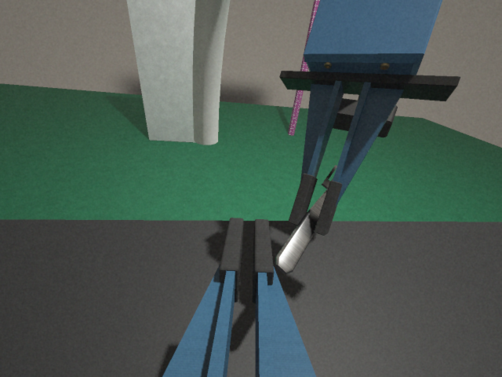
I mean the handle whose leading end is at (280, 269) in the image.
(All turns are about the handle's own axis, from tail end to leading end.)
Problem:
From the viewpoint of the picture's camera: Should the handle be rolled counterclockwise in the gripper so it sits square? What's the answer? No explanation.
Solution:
yes
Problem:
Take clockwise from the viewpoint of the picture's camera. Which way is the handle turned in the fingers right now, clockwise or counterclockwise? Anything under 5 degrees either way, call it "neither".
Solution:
clockwise
